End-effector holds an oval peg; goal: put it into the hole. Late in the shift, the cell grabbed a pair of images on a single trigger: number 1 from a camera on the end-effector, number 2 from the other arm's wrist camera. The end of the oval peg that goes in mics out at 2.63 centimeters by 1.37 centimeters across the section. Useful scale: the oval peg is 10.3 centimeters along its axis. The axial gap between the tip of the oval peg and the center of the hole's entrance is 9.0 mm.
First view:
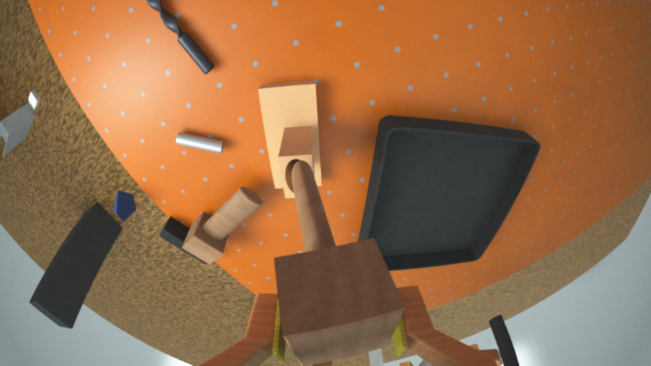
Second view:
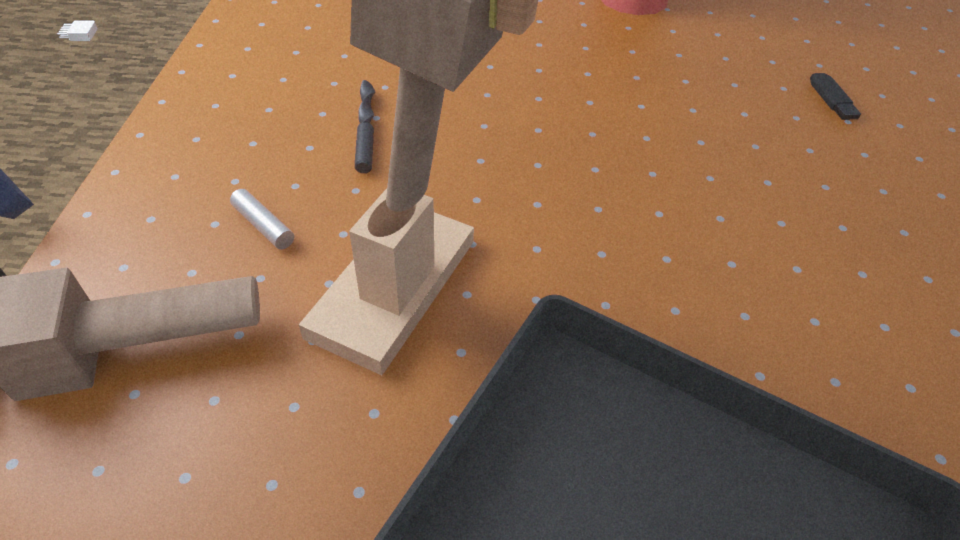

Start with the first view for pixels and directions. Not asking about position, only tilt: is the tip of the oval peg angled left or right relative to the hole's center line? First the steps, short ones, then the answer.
Tip at [302, 177]
50 mm back along its center line: [317, 237]
If it were straight, that would be at [300, 239]
The difference has a component of 16.7 px right
At about 2.14 px/mm, that's 16.7 / 2.14 = 7.8 mm
Its rear end leans asin(7.8 / 50) = 9° that way, so its tip points left
Answer: left
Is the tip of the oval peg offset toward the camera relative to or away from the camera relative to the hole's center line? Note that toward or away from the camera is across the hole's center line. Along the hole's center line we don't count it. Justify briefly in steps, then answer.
The first view: tip at [302, 177], hole at [297, 177]
The second view: tip at [407, 192], hole at [392, 214]
Let g be the gap along the axis, d the offset away from the first view's camera, and s the offset to the right in the first view
s ≈ 3.2 mm
In the first view it looks -0.3 mm out along the axis: 0.58 g + 0.82 d - 0.01 s = -0.3
In the second view it looks 8.4 mm out along the axis: 0.72 g - 0.51 d - 0.47 s = 8.4
Solving: g = 9.0 mm, d = -6.7 mm
Answer: toward
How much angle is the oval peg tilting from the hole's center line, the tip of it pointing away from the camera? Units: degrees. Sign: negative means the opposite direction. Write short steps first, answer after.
Tip at [302, 177]
50 mm back along its center line: [317, 237]
If it were straight, that would be at [300, 239]
The difference has a component of 1.9 px toward the camera
At about 1.41 px/mm, that's 1.9 / 1.41 = 1.3 mm
Its rear end leans asin(1.3 / 50) = 1° that way, so its tip points away from the camera
Answer: +1
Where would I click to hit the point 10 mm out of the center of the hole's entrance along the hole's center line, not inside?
[296, 186]
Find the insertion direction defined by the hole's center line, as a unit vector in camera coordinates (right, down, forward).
[-0.05, -0.58, 0.81]
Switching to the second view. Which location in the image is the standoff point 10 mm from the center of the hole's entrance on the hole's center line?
[391, 196]
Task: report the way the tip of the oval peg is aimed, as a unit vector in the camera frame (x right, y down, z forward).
[-0.19, 0.59, 0.78]
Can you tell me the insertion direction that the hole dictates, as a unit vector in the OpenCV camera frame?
[-0.04, 0.65, 0.75]
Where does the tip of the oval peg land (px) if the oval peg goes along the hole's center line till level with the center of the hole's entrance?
[408, 208]
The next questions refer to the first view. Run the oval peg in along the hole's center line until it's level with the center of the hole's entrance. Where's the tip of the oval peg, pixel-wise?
[302, 169]
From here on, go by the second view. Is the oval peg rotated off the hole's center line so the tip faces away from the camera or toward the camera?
away
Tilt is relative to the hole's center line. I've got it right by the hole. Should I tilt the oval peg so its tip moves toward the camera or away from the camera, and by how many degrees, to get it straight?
Tip toward the camera, 5°
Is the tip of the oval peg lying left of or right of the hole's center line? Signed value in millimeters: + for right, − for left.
+6.7
